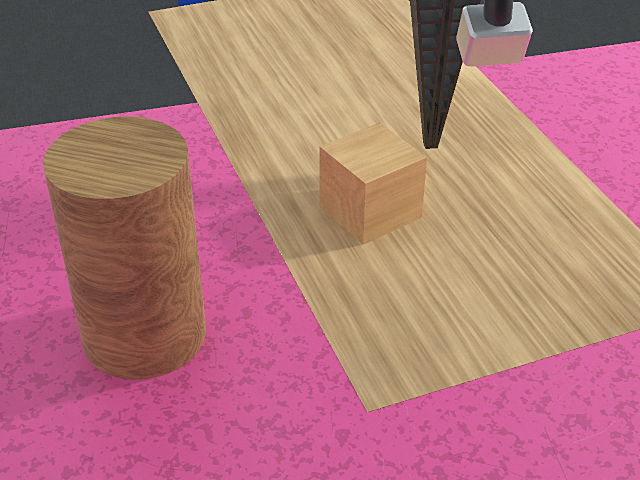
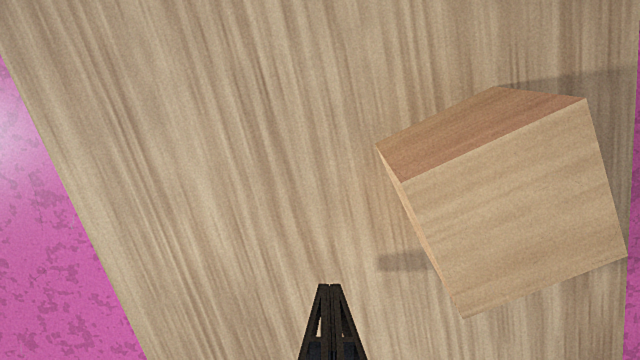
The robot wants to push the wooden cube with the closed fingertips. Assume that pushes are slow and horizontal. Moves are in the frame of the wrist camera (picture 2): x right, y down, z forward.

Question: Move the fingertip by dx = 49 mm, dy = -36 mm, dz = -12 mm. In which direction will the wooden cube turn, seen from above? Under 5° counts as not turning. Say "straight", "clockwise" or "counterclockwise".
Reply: counterclockwise

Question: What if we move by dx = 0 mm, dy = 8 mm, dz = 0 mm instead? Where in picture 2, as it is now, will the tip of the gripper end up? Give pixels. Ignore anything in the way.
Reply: (329, 314)

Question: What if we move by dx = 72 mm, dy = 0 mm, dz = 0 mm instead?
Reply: (525, 292)

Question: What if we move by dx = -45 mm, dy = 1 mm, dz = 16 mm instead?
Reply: (218, 281)

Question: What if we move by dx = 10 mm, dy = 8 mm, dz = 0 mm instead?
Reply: (356, 314)
